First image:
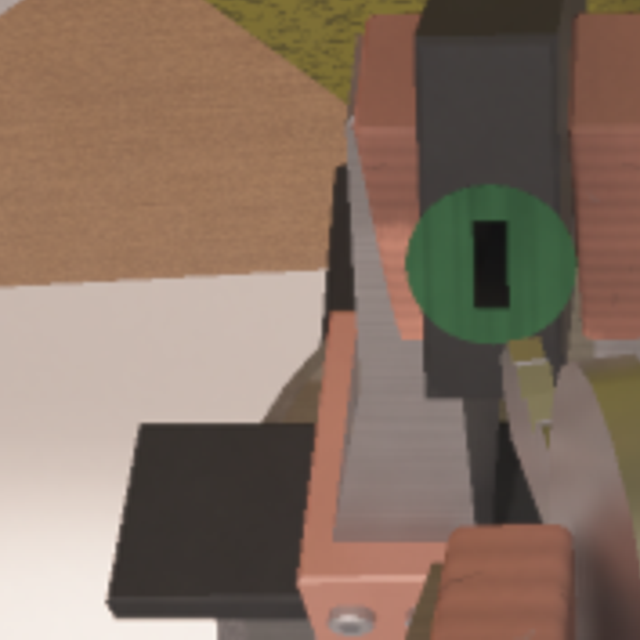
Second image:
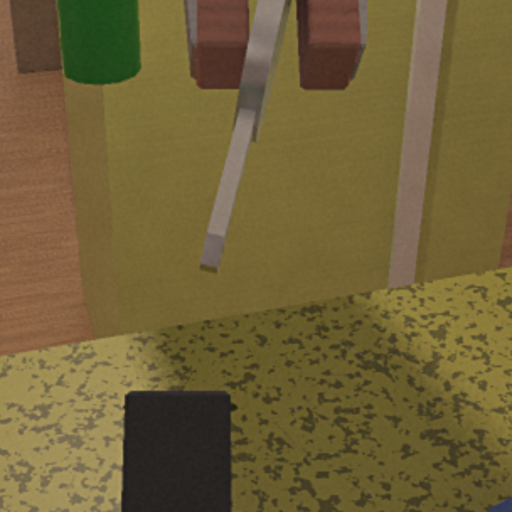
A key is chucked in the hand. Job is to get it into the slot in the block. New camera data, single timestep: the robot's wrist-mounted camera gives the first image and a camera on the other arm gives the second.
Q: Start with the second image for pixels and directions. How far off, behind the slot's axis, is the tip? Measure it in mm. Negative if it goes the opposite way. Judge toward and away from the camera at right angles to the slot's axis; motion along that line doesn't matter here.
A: 0.3
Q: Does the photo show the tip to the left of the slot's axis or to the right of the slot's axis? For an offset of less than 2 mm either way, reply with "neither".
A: right
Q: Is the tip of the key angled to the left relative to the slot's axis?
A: yes
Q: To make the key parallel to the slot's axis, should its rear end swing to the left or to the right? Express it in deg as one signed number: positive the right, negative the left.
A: -13.9
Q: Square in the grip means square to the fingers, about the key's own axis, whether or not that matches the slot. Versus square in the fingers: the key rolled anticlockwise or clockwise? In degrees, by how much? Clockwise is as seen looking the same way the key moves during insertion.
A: anticlockwise, 0.5°
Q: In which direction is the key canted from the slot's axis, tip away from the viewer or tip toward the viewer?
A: toward
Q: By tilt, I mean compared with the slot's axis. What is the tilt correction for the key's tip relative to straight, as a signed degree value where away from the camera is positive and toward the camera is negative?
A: +4.2°
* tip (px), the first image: [517, 368]
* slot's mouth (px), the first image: [491, 264]
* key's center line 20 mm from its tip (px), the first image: [578, 515]
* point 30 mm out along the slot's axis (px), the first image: [447, 491]
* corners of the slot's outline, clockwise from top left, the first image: [472, 220], [507, 219], [509, 309], [474, 309]
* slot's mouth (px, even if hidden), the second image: [180, 407]
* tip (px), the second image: [208, 268]
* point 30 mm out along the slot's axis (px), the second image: [182, 158]
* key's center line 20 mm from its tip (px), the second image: [245, 125]
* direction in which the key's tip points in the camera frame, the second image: [-0.24, 0.86, -0.45]
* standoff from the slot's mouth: 16.0 mm
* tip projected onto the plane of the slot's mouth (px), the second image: [209, 408]
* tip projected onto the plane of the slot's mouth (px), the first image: [533, 260]
